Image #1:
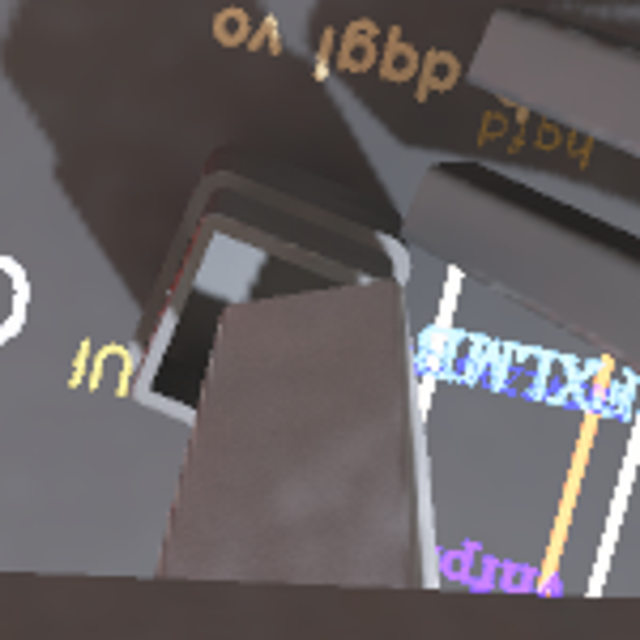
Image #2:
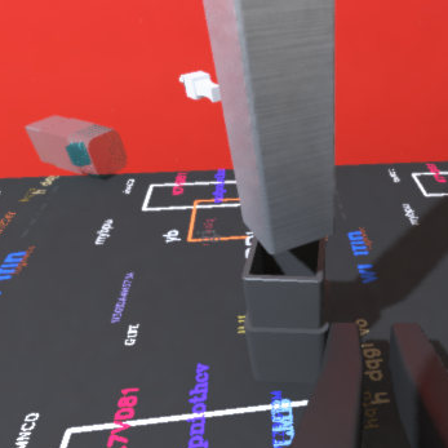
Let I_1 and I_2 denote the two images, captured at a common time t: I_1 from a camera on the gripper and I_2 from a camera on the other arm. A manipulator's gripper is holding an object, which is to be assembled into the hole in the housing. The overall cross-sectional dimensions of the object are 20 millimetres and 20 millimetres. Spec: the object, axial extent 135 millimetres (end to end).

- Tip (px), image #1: (323, 379)
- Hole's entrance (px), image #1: (262, 345)
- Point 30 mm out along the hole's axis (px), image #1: (253, 404)
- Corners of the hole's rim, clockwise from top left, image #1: (215, 231), (379, 298), (308, 456), (148, 390)
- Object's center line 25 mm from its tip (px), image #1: (319, 441)
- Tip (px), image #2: (288, 226)
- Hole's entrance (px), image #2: (286, 255)
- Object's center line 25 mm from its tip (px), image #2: (280, 136)
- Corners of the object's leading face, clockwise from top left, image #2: (241, 219), (303, 201), (337, 233), (270, 255)
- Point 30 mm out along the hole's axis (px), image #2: (280, 165)
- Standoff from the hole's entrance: 15.4 mm
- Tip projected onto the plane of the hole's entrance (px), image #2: (291, 269)
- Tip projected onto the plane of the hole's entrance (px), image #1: (324, 350)
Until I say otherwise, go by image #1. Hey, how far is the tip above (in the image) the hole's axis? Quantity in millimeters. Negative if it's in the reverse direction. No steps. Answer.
-0.4
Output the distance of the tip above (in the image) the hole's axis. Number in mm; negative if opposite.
-0.4
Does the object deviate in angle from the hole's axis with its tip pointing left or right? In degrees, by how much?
0.4° right
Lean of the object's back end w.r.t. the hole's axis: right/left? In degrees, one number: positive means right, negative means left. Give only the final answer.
-0.4
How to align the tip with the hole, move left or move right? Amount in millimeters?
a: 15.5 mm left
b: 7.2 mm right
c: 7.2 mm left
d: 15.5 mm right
c
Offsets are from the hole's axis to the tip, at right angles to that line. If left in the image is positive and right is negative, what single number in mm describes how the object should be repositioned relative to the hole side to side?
+7.2 mm
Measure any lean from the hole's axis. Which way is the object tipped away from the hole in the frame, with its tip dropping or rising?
rising
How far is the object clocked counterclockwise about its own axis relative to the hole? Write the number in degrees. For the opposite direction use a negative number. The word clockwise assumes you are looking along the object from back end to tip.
32.1
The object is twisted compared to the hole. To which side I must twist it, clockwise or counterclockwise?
Clockwise
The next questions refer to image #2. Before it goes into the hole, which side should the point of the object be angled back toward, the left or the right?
It should be angled back toward the left.
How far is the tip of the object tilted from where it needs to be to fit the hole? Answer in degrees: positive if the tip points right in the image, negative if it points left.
+1.7°
